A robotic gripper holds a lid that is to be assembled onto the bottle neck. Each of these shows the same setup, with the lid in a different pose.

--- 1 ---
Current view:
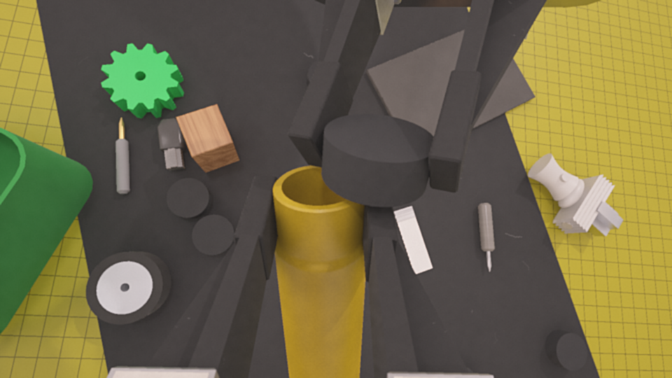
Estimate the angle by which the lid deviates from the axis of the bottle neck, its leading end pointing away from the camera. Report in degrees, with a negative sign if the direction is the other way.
2
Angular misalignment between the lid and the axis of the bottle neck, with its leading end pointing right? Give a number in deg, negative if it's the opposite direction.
-5
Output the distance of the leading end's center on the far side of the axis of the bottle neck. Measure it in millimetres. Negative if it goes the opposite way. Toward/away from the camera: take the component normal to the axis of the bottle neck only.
1

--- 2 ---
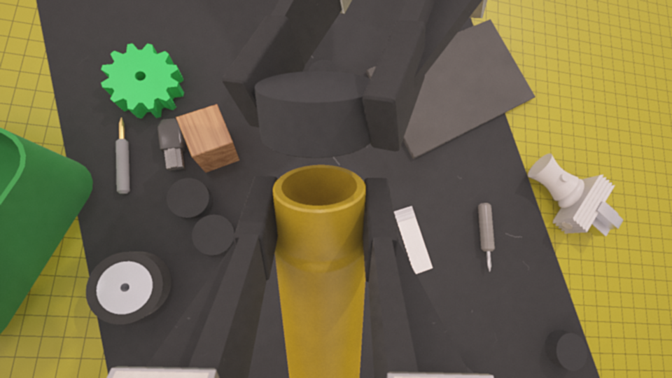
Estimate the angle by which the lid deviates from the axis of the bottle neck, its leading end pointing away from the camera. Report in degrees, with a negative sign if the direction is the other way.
0
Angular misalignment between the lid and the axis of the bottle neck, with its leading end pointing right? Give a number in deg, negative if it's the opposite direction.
0
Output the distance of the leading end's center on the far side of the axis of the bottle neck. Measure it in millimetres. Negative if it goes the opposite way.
0

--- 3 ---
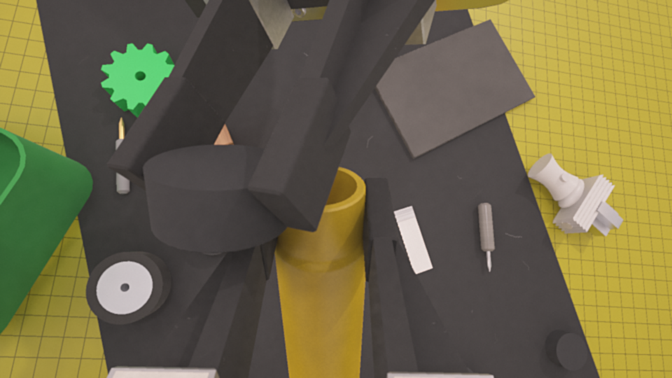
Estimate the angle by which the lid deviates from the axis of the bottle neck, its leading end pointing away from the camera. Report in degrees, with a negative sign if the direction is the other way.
-8
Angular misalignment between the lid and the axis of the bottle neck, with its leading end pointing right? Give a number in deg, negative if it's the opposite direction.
-6
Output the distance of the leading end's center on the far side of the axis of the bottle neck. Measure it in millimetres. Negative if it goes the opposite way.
-18

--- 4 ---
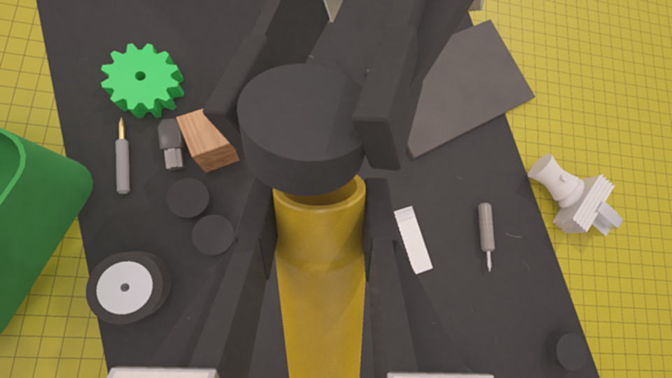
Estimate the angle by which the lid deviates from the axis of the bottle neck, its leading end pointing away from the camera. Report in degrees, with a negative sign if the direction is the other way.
26
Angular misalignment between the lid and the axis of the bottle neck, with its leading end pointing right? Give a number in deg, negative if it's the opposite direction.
-5
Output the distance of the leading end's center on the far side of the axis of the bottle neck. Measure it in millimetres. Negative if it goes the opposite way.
-7
